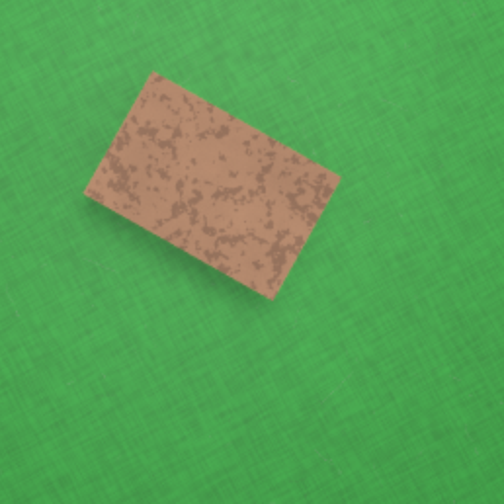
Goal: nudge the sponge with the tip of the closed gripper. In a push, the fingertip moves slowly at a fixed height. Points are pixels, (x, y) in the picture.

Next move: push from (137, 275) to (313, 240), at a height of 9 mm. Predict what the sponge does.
It slides, and turns counterclockwise by about 30° (seen from above).

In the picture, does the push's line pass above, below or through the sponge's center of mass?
Below it

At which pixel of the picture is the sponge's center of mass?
(210, 185)
